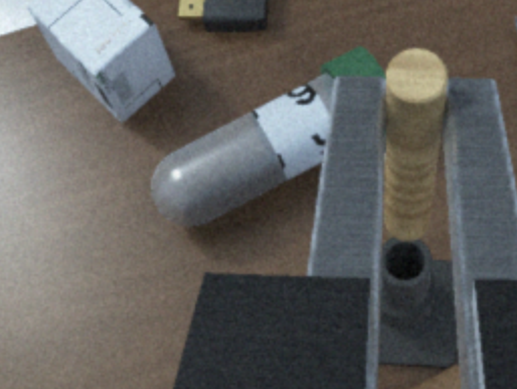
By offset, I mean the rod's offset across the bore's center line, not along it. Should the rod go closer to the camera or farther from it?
Farther
